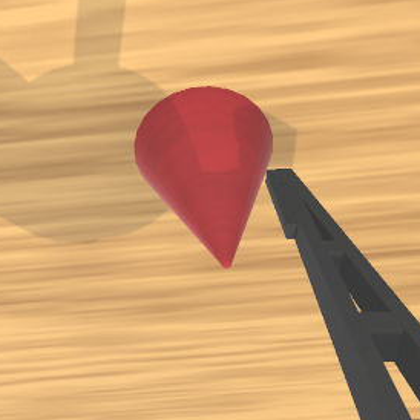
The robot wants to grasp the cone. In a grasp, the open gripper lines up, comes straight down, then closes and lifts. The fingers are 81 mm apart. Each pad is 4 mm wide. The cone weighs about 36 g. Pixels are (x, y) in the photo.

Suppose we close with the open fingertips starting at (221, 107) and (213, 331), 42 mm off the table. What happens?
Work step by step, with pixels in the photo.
Way in: clear.
The fingers overlap it by 14 mm from their tips.
Width at the pads: 13 mm
Once gripped, the pads press on it about 25° from head-on.
Weight: about 36 g
Center of mass: (208, 172), 1 mm horizontally from the middle of where it's gripped
The pads can hold that.
Answer: It's held firmly, and lifts cleanly.
